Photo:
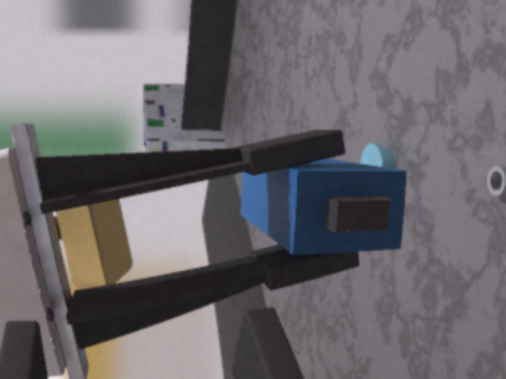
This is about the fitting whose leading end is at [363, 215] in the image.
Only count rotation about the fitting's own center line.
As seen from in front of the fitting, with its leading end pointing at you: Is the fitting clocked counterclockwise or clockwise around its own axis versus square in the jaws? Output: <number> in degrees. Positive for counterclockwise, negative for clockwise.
-12
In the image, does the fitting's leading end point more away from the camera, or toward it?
Toward
